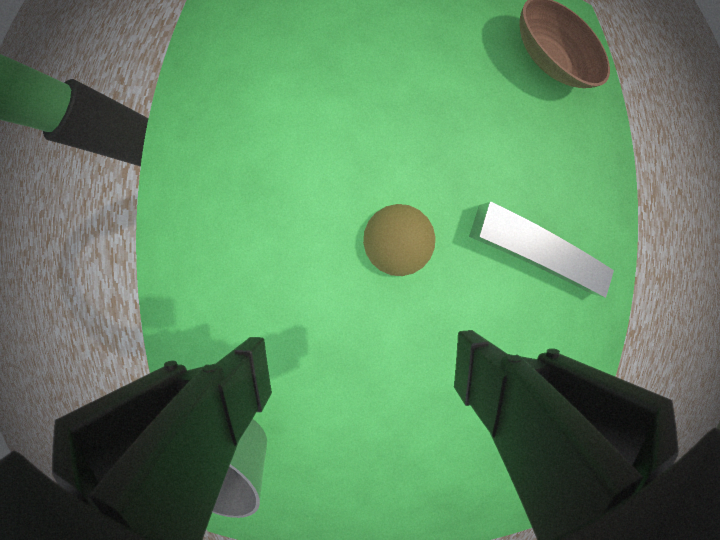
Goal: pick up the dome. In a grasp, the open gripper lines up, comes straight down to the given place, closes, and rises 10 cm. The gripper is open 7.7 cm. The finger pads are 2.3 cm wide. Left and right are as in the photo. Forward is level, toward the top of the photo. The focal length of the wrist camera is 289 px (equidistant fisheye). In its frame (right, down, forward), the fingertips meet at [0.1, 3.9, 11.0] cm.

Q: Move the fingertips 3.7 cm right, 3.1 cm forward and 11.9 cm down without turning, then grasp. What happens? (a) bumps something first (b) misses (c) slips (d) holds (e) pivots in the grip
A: d
